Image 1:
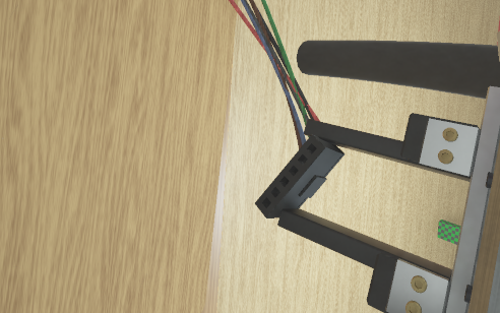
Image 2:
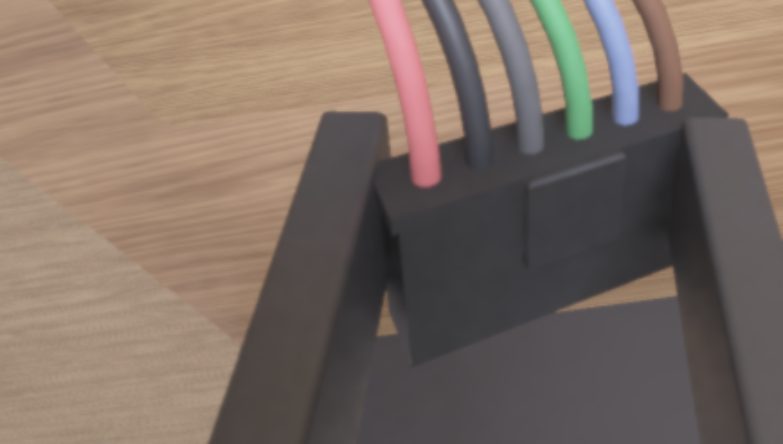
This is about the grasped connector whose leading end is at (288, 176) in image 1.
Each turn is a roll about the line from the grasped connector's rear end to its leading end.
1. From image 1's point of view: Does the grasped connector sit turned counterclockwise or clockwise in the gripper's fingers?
Clockwise
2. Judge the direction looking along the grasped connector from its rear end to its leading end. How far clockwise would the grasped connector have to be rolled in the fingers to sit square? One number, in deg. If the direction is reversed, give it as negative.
+26
